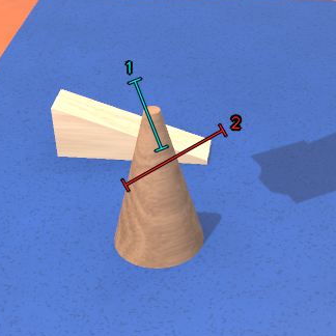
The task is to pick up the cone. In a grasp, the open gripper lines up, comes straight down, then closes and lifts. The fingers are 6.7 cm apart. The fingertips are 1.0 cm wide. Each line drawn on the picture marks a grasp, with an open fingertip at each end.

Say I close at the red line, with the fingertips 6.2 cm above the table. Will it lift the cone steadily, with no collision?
No.
